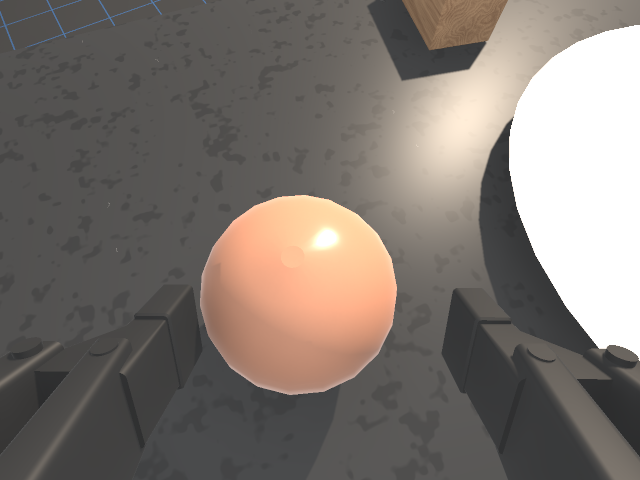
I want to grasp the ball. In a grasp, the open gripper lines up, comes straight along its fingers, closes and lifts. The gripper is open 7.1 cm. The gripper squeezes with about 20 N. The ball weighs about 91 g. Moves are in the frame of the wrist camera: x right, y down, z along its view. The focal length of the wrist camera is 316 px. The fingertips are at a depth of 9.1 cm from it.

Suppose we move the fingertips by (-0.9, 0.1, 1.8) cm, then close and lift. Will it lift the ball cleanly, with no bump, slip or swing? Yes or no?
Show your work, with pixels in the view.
Open fingertips: (193, 310) and (400, 312)
Their height above the table: 3.4 cm
Way in: clear.
The fingers overlap it by 2.7 cm from their tips.
Width at the pads: 6.4 cm
Once gripped, the pads press on it about 10° from head-on.
Weight: about 91 g
Center of mass: (300, 290)
The pads can hold that.
Answer: Yes
